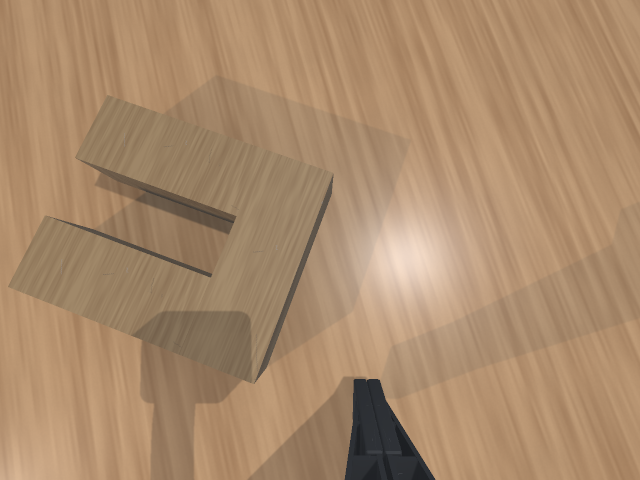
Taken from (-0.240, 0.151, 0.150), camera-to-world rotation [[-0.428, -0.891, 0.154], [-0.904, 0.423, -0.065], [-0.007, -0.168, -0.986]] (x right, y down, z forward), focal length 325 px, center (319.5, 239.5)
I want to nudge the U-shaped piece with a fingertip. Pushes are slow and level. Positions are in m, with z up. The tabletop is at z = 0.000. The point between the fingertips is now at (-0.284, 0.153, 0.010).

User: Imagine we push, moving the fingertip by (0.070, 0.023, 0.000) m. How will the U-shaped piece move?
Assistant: It slides along with almost no turn.
